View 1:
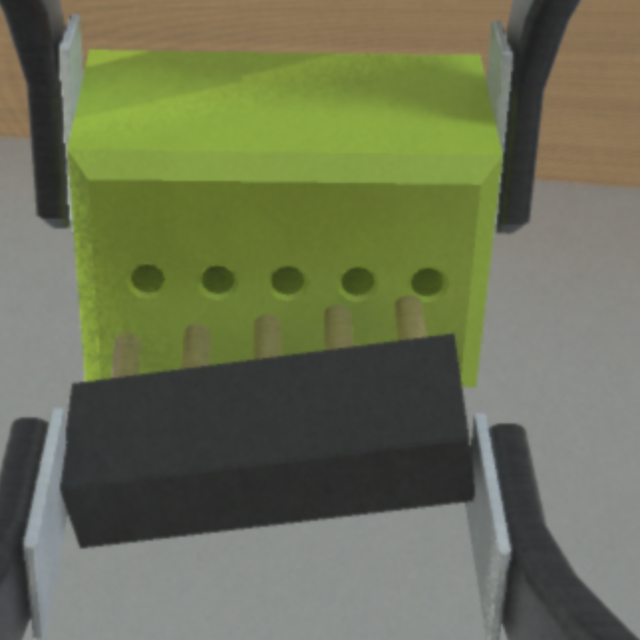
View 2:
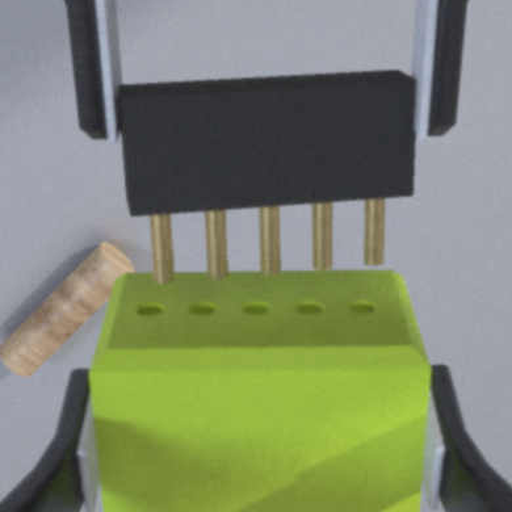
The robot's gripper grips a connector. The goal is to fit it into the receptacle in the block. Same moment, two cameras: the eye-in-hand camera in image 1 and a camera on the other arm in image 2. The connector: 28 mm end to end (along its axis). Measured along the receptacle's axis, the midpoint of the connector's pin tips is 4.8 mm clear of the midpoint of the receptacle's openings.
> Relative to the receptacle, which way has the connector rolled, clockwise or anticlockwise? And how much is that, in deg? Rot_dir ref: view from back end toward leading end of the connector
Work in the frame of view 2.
Anticlockwise, 10°

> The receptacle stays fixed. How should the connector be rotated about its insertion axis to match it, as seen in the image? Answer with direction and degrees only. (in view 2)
clockwise 10 degrees
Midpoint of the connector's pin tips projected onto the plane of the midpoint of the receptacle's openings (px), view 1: (267, 301)
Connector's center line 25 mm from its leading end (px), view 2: (267, 102)
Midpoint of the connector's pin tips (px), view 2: (270, 271)
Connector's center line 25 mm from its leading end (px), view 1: (268, 476)

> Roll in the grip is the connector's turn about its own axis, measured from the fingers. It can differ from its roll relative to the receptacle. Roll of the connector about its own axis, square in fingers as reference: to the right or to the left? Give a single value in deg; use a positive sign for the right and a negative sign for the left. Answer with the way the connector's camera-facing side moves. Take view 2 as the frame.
10
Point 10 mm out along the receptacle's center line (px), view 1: (287, 331)
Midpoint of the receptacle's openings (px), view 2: (255, 307)
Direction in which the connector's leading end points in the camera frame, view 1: [-0.01, -0.68, 0.73]
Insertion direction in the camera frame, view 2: [0.01, 0.87, 0.49]

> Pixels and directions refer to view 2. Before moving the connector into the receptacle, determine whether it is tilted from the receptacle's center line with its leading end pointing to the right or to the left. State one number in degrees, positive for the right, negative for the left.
1

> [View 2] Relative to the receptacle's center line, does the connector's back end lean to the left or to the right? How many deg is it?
Left, 1°
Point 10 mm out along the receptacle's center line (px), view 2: (254, 245)
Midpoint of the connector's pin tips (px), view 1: (266, 325)

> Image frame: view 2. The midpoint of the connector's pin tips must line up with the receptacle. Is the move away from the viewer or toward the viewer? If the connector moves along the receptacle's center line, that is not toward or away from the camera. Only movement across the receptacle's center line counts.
Toward
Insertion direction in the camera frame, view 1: [0.00, -0.63, 0.78]
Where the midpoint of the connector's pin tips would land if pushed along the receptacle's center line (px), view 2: (270, 300)
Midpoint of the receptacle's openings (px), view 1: (287, 282)

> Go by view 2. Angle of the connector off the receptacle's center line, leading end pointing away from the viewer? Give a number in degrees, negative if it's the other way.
-4

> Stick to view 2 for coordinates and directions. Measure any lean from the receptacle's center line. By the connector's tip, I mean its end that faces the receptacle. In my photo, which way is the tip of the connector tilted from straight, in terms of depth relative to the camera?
Toward the camera
